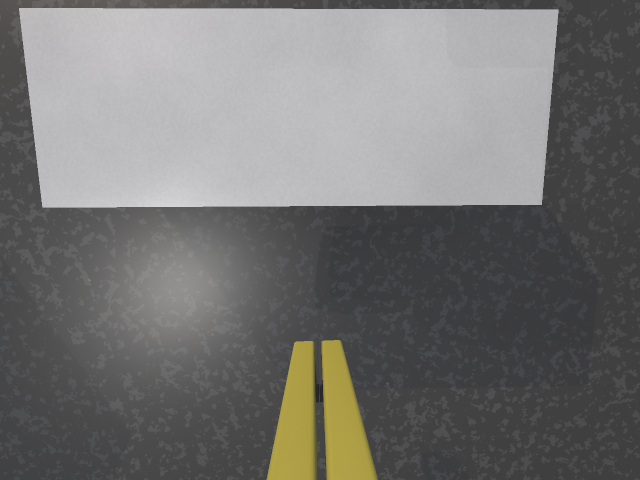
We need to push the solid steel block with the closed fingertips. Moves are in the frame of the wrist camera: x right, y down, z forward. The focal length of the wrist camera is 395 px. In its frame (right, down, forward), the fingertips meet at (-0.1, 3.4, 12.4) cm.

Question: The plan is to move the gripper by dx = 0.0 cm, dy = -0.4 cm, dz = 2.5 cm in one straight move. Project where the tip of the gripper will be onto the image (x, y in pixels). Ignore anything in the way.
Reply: (317, 319)

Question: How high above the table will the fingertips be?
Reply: 4.0 cm

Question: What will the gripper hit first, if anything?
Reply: Nothing

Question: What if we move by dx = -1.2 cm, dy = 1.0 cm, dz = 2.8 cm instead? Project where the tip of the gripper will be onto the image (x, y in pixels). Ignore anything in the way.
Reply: (287, 354)

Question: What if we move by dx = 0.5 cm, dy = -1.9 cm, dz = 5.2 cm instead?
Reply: (330, 273)
